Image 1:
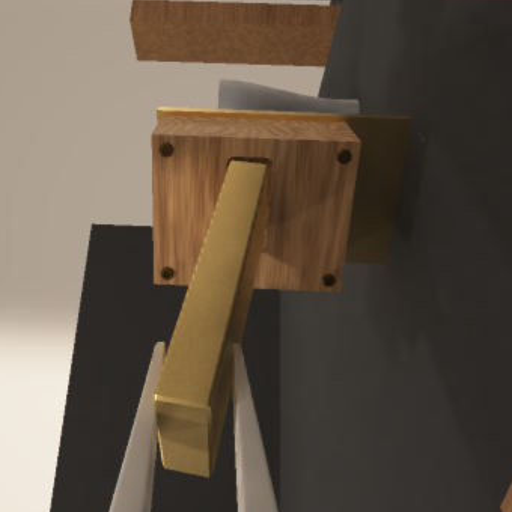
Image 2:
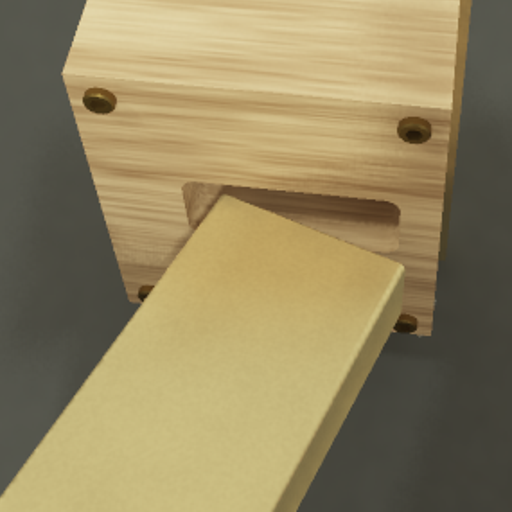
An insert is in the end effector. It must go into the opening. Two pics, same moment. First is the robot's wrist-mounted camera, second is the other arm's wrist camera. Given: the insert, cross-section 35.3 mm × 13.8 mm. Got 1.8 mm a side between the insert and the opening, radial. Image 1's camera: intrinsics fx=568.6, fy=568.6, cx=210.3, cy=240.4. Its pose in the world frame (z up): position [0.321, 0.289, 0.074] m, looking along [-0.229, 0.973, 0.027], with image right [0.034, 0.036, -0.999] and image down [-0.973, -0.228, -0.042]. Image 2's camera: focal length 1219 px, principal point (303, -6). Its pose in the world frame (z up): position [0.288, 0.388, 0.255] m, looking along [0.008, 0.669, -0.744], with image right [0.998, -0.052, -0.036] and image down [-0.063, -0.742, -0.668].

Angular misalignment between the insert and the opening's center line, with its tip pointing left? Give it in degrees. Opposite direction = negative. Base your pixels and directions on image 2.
-19

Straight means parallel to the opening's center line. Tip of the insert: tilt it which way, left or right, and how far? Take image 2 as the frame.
19° to the left

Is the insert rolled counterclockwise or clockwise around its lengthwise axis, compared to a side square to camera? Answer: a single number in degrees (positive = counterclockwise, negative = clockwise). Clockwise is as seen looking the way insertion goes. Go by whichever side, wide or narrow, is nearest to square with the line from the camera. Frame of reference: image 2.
+19

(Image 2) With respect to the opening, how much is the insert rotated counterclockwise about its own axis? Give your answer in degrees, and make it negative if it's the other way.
0

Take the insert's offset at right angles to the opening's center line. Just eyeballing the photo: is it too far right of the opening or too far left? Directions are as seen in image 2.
It's too far right.

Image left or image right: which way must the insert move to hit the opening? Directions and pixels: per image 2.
Image left

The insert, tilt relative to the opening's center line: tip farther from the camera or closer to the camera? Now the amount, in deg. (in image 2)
8° farther

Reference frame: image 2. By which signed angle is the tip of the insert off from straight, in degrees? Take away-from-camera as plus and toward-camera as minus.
+8°

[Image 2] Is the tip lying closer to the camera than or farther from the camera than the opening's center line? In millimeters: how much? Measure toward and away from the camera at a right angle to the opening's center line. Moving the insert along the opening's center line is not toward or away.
1 mm closer

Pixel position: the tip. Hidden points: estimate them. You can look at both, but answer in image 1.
(248, 200)

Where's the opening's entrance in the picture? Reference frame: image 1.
(247, 206)

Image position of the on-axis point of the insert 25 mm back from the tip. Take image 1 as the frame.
(236, 246)

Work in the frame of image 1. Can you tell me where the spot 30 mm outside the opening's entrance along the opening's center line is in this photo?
(249, 238)

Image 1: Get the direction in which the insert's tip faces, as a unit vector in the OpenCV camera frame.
[0.21, -0.66, 0.72]

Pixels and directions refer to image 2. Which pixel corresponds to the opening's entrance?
(291, 217)

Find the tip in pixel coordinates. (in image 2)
(311, 251)

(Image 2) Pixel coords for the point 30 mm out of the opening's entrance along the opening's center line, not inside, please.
(264, 376)

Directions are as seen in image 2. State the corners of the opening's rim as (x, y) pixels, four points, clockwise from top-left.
(179, 180), (400, 202), (398, 253), (190, 231)

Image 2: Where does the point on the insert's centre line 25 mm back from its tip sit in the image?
(243, 360)

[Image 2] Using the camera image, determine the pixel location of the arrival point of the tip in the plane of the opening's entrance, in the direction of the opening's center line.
(316, 219)

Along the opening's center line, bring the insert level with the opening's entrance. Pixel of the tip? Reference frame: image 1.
(247, 195)

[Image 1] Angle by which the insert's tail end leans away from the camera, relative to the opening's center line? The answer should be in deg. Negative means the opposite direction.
+18

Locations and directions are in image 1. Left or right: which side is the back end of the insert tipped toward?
Left

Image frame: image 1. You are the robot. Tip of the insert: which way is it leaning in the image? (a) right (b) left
a
